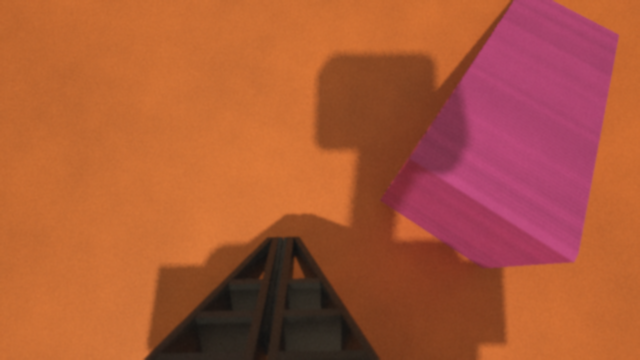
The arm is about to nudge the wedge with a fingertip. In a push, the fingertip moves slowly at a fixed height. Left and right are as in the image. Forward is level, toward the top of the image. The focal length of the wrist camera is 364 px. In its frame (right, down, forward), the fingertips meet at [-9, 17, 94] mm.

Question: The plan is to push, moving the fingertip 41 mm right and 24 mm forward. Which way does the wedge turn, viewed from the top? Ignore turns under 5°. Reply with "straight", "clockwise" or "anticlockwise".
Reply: straight
